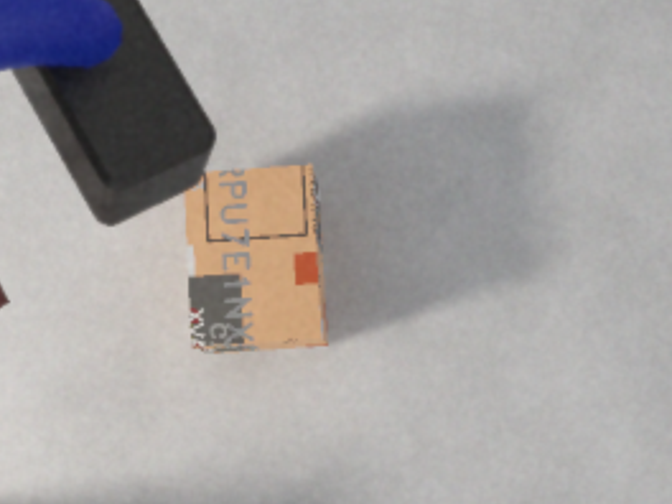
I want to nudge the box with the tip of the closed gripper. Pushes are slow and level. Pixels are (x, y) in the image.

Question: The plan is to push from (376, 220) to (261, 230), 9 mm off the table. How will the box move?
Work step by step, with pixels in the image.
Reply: In the image, it goes mostly left.
The center of mass is at (258, 262). Projected to the push's height, it's at (261, 266).
The push's line passes above the center of mass.
Pushing left, above the center of mass, turns it counterclockwise.
Answer: It slides, and turns counterclockwise by about 35° (seen from above).
